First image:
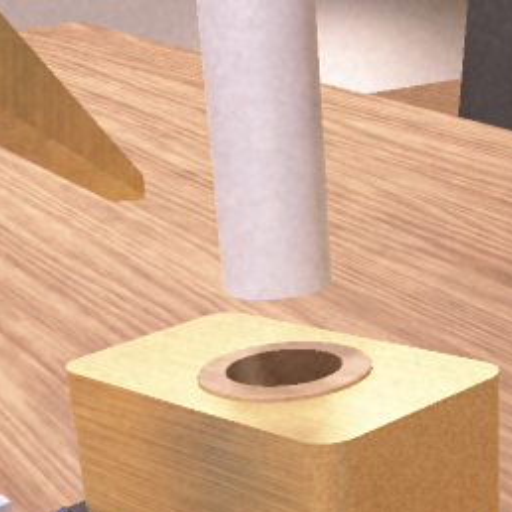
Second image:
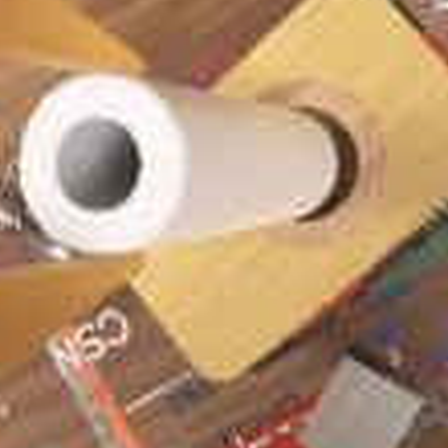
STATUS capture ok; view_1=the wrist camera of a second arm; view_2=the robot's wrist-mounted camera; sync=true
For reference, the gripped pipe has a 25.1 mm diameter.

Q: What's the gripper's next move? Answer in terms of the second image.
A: It's lined up and straight, so slide it straight in.
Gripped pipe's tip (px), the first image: (277, 285)
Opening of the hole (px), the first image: (283, 366)
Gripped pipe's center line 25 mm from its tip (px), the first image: (269, 176)
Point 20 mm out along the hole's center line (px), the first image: (277, 285)
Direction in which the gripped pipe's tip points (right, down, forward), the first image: [0.12, 0.92, 0.38]
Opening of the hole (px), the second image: (303, 164)
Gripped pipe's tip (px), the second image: (283, 164)
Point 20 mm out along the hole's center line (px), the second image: (283, 164)
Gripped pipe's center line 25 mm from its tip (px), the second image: (254, 164)
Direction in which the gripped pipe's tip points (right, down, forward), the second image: [0.39, 0.00, 0.92]
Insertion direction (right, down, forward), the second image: [0.39, 0.00, 0.92]
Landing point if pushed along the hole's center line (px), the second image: (303, 164)
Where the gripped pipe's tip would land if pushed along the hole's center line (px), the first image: (283, 366)
